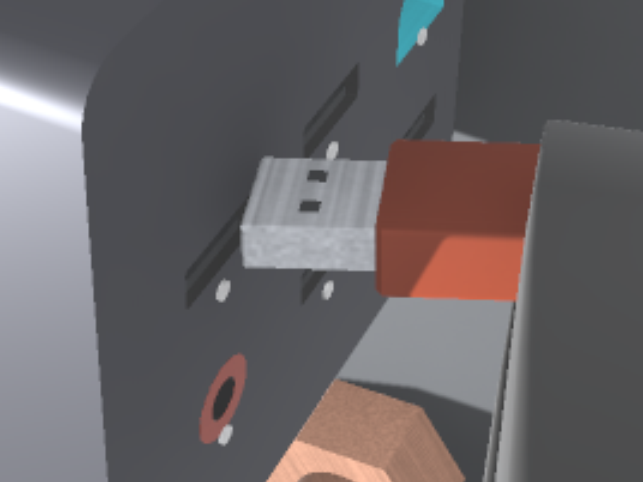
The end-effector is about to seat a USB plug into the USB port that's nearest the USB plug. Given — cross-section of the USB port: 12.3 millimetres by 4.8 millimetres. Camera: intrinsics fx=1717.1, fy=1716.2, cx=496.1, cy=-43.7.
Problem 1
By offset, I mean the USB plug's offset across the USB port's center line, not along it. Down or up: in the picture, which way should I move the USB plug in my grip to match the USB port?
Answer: down
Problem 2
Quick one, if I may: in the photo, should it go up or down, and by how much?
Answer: Down, 4.2 mm
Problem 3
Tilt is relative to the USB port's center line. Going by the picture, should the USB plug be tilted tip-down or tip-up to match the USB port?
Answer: tip-up
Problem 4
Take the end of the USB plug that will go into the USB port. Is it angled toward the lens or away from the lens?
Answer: Toward the lens
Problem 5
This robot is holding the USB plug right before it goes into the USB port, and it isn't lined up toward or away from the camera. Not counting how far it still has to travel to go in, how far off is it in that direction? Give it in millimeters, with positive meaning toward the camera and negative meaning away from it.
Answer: +2.0 mm
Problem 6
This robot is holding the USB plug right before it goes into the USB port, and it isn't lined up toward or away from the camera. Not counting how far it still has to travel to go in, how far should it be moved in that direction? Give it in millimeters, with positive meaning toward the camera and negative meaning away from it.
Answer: -2.0 mm
